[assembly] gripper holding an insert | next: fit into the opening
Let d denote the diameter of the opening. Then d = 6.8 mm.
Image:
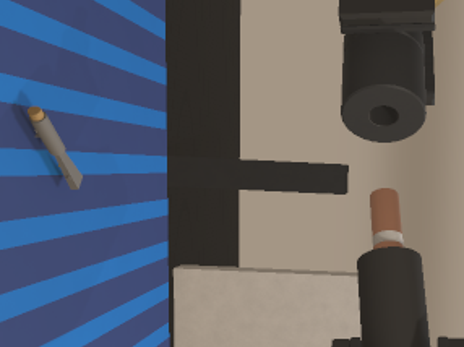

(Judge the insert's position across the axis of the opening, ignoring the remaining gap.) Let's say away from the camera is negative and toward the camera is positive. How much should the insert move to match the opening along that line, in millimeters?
+1.6 mm

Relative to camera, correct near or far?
Near

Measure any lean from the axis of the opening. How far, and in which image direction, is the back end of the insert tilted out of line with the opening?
4.0° to the right

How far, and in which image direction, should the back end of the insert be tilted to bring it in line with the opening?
4.0° to the left

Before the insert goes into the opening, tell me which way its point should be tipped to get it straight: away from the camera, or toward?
Away

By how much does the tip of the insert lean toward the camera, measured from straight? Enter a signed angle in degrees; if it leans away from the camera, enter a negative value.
4.4°
